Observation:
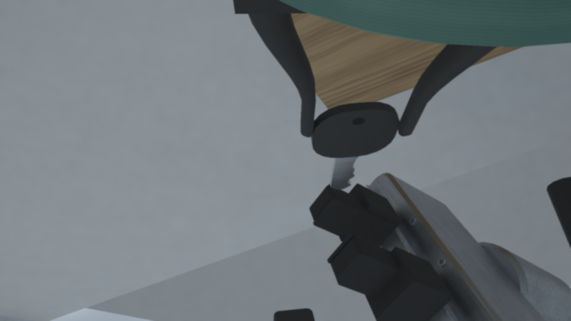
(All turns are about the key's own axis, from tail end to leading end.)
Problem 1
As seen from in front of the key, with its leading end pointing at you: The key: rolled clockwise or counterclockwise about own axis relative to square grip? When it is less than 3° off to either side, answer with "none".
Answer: clockwise
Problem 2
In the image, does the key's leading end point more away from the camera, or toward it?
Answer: away
